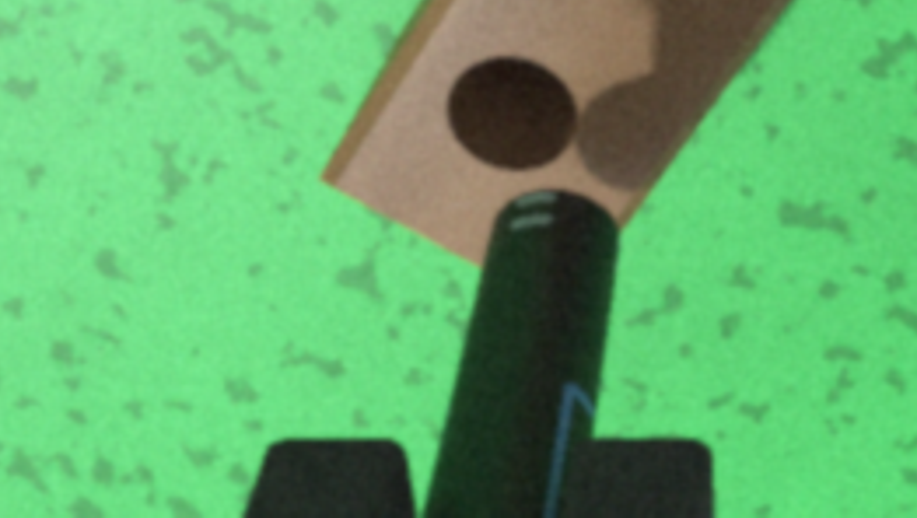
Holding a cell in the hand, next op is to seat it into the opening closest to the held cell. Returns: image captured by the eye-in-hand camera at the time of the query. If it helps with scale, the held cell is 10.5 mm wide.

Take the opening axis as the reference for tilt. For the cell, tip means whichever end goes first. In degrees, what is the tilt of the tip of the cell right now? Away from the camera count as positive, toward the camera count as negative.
-7°
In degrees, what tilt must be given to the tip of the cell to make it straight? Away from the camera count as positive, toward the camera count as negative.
+7°
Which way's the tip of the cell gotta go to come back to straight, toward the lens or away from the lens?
Away
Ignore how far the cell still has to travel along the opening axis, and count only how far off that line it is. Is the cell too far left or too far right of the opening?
right
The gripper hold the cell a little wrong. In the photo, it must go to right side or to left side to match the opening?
Left side
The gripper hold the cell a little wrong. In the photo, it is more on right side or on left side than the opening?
Right side
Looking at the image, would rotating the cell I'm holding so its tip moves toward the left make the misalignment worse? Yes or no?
Yes
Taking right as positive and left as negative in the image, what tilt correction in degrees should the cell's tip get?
5°
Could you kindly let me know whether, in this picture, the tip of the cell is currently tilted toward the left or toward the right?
The tip is tilted toward the left.
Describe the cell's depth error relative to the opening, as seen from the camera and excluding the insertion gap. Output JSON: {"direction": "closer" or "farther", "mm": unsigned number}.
{"direction": "farther", "mm": 3}
